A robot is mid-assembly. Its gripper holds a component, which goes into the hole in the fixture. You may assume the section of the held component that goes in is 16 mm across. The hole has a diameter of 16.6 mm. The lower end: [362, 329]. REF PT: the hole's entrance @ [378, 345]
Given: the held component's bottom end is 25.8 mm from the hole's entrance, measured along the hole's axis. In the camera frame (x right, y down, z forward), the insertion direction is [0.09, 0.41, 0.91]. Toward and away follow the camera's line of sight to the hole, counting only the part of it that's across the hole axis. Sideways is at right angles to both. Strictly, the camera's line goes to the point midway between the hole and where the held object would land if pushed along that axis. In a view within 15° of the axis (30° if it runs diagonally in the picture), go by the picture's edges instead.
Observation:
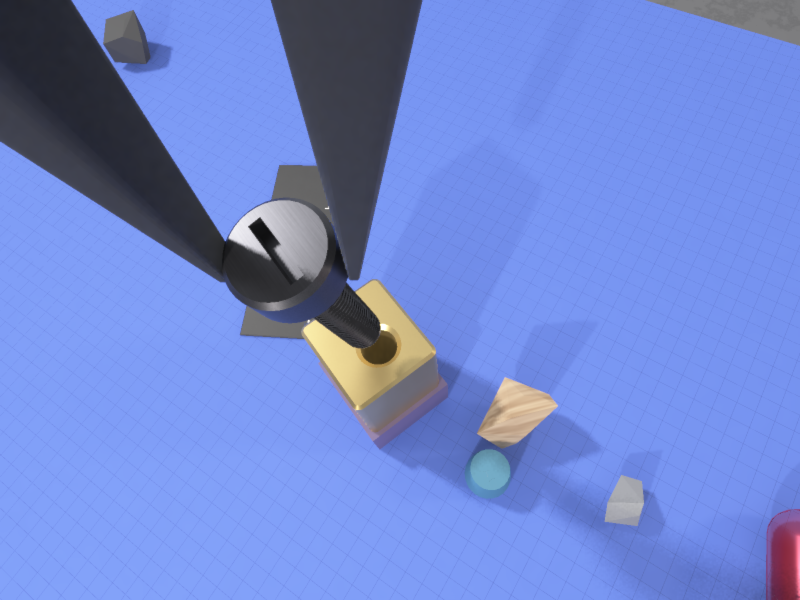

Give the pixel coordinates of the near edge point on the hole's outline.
[385, 361]
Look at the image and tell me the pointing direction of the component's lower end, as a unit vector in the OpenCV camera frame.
[0.19, 0.29, 0.94]
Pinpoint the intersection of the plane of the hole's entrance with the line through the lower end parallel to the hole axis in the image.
[371, 351]
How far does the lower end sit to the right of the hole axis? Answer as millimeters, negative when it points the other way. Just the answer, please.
-3.6
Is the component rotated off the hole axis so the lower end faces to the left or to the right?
Right
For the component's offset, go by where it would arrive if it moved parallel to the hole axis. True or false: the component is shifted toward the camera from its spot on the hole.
True
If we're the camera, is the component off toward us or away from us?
toward us
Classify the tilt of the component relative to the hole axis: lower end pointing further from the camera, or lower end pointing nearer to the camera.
Further
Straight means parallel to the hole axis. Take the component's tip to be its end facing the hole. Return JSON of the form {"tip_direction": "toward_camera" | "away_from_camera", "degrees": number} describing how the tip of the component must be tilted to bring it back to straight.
{"tip_direction": "toward_camera", "degrees": 5}
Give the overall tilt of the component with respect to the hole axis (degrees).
9
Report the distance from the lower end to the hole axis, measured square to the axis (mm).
3.8
